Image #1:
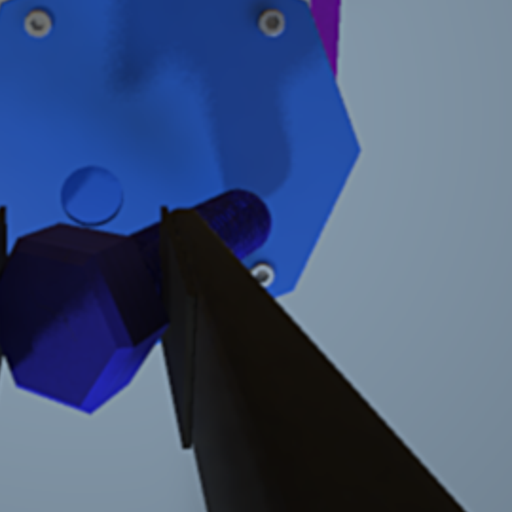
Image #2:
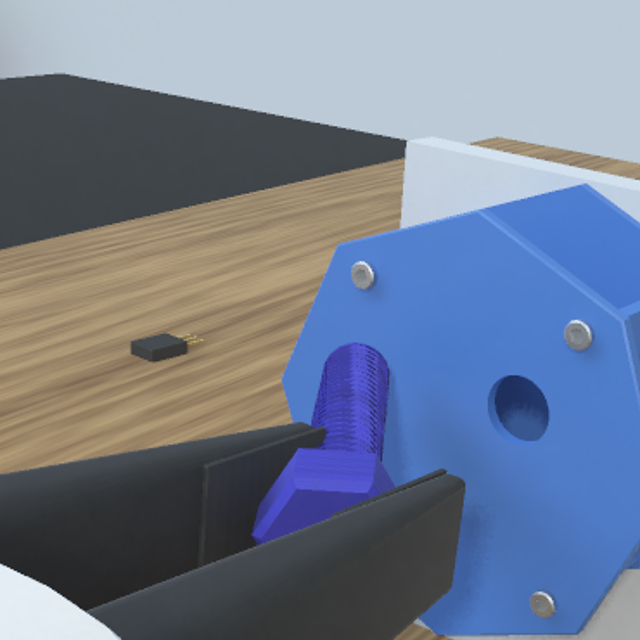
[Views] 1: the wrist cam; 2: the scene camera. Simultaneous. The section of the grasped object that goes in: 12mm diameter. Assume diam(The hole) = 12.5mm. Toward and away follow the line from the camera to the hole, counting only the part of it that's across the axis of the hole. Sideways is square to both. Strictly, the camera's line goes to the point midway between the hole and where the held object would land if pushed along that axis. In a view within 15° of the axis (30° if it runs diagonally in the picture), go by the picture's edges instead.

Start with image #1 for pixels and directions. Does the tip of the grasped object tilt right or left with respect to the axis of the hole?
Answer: right

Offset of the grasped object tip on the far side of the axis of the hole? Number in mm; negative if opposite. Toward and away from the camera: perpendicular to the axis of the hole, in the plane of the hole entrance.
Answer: 12.3

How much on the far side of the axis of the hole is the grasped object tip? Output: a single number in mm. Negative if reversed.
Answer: 12.3

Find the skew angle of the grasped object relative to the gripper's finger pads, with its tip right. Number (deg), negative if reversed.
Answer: 34

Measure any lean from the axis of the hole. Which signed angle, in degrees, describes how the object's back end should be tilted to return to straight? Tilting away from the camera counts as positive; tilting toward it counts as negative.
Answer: +18°

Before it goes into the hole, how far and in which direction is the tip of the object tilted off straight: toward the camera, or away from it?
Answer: 18° away from the camera

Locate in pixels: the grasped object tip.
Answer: (242, 219)

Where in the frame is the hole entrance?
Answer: (91, 196)

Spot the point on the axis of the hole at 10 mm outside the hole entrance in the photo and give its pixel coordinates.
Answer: (93, 211)

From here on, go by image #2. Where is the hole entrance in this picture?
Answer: (517, 410)

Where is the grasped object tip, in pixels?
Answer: (356, 372)

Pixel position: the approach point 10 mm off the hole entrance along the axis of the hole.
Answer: (486, 425)

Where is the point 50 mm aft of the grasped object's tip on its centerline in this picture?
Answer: (335, 507)

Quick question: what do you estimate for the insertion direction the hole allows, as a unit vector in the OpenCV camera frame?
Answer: [0.55, -0.30, 0.78]

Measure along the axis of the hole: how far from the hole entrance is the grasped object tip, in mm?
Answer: 9.9 mm

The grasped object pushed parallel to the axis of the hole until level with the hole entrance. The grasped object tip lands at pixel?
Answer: (389, 360)

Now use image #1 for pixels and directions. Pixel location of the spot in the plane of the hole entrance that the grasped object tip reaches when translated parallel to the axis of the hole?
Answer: (230, 204)

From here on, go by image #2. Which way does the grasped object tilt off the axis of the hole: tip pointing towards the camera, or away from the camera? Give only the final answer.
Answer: away

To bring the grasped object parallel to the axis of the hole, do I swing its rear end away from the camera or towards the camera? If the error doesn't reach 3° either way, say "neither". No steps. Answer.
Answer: away

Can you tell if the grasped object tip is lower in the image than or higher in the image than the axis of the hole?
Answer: higher
